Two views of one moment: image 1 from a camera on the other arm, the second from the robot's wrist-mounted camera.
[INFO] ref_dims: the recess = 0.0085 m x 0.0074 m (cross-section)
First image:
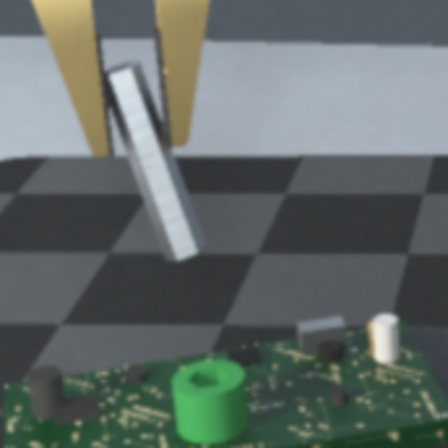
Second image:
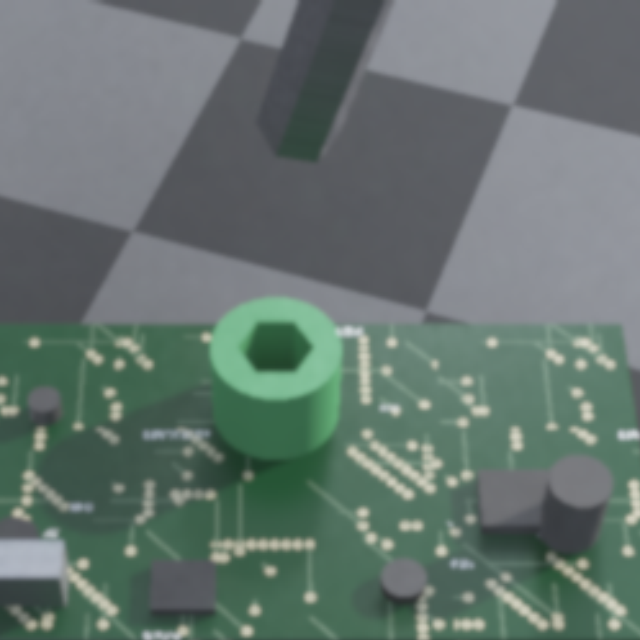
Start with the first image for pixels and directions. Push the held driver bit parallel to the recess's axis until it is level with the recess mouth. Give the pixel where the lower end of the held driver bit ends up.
[200, 384]
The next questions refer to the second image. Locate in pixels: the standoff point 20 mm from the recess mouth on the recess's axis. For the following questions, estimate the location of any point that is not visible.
[276, 213]
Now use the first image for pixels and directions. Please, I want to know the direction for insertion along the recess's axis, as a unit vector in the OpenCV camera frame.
[0.04, 0.94, 0.34]
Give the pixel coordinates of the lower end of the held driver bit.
[187, 254]
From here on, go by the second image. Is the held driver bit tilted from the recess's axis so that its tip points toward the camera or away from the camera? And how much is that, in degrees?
Away, 11°
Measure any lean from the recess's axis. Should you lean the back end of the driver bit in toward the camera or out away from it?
away
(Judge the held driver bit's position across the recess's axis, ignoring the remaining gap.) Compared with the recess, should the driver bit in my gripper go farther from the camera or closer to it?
It should go closer to the camera.
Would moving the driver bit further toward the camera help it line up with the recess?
Yes
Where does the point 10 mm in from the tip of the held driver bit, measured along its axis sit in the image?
[322, 64]
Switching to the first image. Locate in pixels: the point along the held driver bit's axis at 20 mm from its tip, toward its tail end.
[152, 158]
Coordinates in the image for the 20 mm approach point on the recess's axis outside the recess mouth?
[199, 287]
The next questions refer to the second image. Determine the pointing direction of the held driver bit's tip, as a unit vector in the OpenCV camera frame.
[-0.22, 0.34, 0.91]
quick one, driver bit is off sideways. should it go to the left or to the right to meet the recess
to the left
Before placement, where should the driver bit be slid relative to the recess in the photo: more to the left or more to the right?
It should be slid more to the left.
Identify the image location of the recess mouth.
[275, 347]
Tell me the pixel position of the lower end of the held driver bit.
[295, 132]
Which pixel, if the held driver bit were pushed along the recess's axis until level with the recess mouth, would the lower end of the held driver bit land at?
[292, 331]
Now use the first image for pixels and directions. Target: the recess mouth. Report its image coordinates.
[208, 377]
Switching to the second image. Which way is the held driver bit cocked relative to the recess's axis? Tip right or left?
Left
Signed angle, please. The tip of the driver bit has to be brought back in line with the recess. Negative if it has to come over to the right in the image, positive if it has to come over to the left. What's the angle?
-13°
